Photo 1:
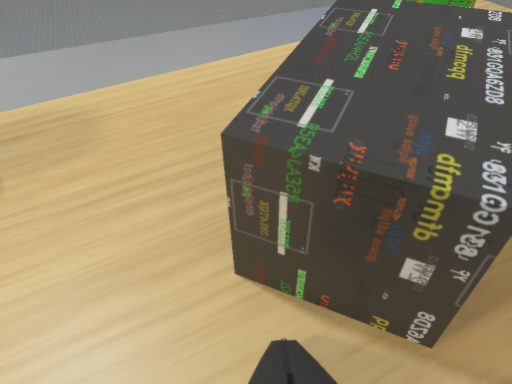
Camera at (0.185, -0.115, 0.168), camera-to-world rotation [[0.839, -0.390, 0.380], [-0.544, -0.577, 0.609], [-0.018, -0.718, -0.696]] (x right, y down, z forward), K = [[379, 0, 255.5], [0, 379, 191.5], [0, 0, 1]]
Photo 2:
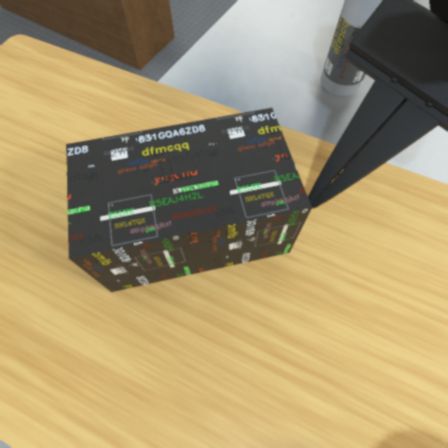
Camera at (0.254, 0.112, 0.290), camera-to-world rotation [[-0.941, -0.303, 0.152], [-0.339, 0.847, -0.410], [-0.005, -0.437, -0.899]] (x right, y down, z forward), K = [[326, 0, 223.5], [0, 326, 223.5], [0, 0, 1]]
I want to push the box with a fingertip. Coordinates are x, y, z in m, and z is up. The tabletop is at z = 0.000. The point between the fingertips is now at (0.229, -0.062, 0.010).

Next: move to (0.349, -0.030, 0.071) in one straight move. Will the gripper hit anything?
Yes

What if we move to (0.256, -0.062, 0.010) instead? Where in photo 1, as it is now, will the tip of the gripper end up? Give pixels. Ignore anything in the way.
(331, 315)
